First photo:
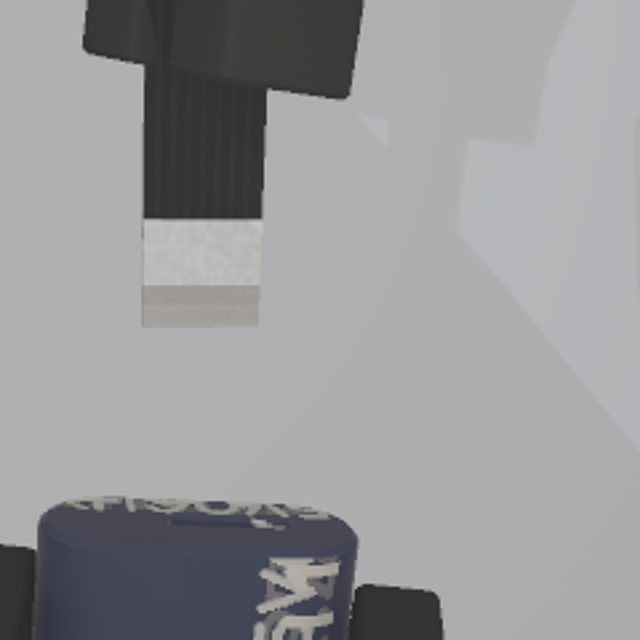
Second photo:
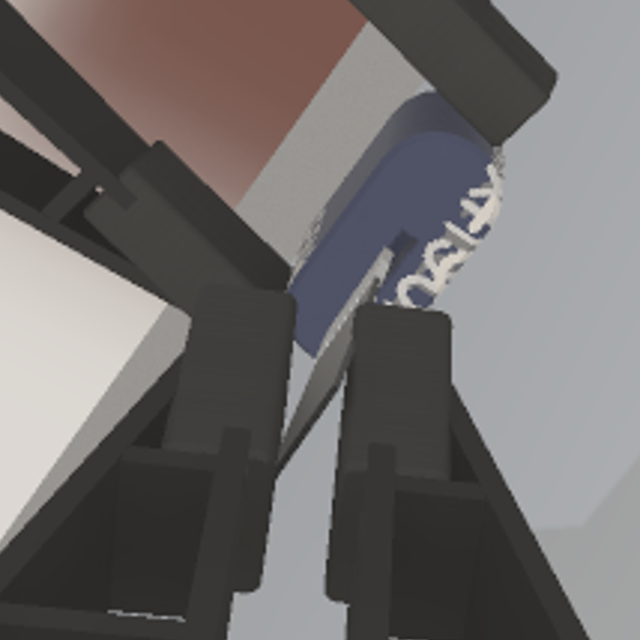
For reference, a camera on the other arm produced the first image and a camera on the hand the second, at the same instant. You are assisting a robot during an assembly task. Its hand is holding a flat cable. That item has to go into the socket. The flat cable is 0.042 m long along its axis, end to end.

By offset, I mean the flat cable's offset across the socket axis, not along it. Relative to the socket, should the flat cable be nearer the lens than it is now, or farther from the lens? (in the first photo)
Farther

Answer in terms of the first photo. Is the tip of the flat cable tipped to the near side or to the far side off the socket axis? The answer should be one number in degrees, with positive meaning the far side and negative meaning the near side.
6

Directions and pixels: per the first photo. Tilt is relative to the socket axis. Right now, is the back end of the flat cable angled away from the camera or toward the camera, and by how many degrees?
Toward the camera, 6 degrees

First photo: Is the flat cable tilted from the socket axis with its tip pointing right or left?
right

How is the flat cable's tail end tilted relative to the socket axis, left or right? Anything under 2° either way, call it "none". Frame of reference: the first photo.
left

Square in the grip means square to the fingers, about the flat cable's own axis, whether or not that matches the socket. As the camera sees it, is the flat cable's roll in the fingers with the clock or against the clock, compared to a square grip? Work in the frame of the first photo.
with the clock

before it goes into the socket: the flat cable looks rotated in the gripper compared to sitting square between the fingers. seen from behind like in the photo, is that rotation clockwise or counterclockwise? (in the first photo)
clockwise

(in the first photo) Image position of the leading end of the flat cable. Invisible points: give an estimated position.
[199, 325]

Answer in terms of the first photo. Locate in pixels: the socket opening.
[229, 522]

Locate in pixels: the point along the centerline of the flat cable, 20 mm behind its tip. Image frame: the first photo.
[205, 105]

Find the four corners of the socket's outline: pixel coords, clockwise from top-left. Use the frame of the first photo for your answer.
[170, 517], [285, 521], [288, 528], [172, 523]

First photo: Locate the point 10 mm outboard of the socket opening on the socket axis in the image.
[238, 425]

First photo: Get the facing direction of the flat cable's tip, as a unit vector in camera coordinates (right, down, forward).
[-0.08, 0.89, 0.45]

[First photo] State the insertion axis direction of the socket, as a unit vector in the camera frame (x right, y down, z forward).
[-0.13, 0.92, 0.36]

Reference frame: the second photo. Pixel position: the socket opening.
[380, 275]

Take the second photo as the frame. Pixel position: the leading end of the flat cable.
[360, 292]

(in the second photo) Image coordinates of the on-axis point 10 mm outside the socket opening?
[373, 311]

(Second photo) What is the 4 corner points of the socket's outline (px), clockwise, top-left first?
[402, 232], [416, 241], [357, 319], [343, 310]

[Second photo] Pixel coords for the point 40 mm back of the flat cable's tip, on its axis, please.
[304, 429]

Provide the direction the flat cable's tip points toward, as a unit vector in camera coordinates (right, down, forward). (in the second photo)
[-0.01, -0.31, 0.95]

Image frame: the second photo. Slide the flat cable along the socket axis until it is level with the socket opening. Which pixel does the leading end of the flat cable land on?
[375, 220]

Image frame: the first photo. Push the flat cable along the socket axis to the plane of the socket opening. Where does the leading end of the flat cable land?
[182, 535]
